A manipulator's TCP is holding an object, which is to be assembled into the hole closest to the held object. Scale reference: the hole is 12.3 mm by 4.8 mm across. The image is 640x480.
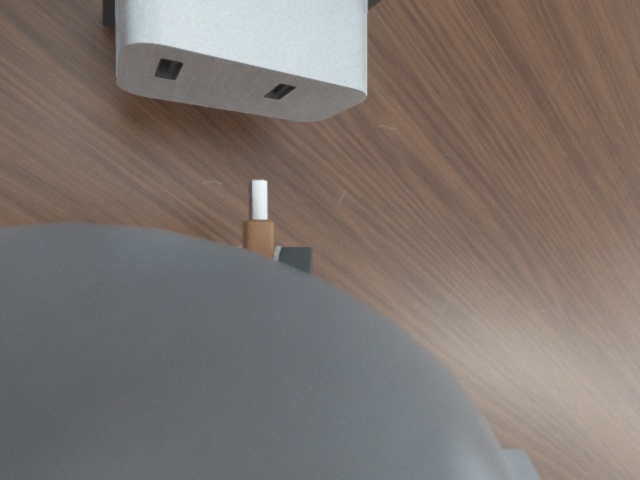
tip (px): (257, 182)
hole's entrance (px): (279, 92)
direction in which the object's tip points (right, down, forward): [0.00, -1.00, -0.03]
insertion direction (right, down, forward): [0.00, -1.00, -0.03]
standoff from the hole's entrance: 27.2 mm
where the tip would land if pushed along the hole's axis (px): (256, 93)
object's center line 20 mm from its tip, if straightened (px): (257, 246)
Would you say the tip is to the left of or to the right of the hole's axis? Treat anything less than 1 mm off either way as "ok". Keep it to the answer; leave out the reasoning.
left
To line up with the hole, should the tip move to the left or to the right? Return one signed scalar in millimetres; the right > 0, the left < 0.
+6.9
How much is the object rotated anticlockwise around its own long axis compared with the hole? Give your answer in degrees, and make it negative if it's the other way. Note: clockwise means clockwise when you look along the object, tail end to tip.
+14
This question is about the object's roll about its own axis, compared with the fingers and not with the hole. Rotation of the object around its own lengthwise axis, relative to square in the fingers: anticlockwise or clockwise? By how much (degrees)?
clockwise, 17 deg
